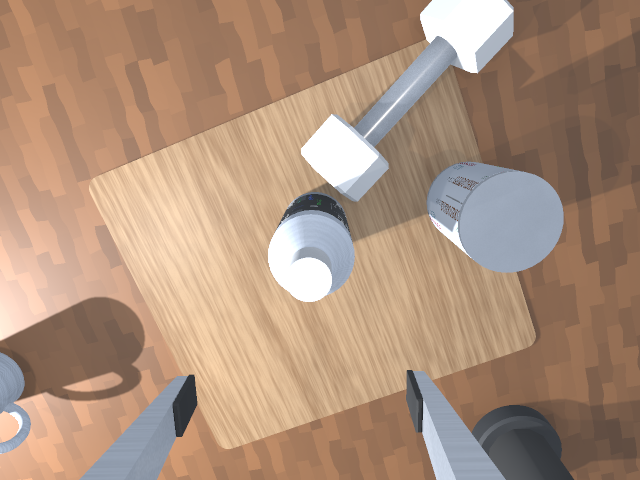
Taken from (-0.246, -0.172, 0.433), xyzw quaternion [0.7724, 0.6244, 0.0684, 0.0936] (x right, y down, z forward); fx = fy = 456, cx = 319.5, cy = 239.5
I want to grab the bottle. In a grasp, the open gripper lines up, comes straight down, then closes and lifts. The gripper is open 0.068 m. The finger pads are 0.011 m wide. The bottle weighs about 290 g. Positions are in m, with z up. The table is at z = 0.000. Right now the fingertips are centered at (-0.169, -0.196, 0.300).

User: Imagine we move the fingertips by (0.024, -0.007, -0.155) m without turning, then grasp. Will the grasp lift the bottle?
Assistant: No

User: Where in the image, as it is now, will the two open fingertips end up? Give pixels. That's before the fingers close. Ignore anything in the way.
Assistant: (260, 295) and (361, 293)

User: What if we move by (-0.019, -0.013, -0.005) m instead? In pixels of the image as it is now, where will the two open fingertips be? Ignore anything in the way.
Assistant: (147, 337) and (354, 332)

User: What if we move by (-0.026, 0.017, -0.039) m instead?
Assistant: (246, 270) and (420, 265)
